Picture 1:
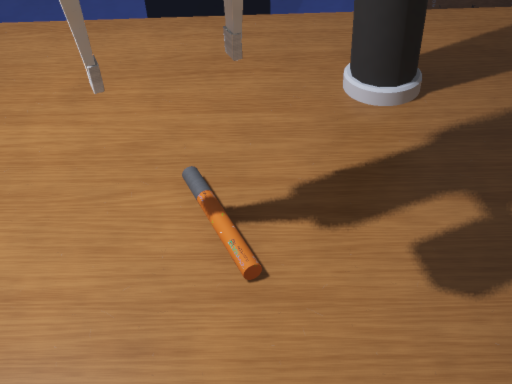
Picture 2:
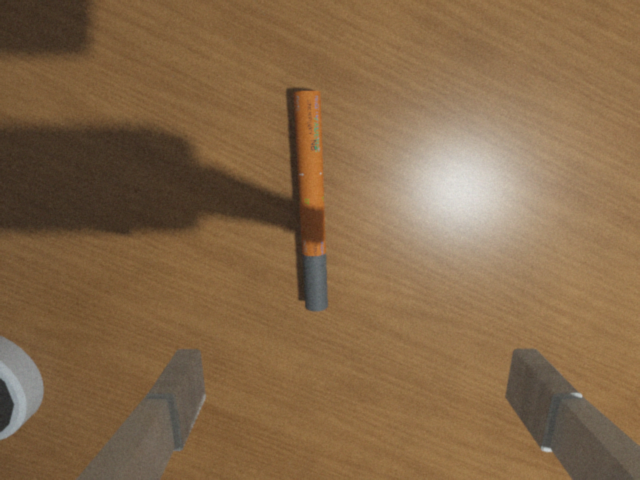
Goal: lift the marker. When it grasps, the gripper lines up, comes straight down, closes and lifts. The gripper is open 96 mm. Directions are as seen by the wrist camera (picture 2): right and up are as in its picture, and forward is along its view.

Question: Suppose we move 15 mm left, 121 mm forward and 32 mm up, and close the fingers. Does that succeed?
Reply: No.

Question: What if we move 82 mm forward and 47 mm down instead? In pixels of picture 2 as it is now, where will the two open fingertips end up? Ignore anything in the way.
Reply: (252, 403) and (428, 403)

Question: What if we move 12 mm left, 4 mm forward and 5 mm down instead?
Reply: (172, 385) and (464, 385)

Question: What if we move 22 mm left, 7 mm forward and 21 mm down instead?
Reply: (144, 427) and (430, 428)
